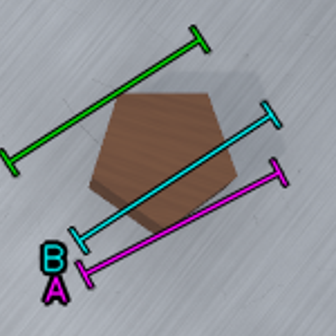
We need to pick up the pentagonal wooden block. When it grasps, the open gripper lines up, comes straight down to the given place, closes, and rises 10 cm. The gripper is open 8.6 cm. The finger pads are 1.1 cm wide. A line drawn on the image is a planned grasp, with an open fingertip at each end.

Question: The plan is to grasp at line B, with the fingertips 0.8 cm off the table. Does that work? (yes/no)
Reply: yes
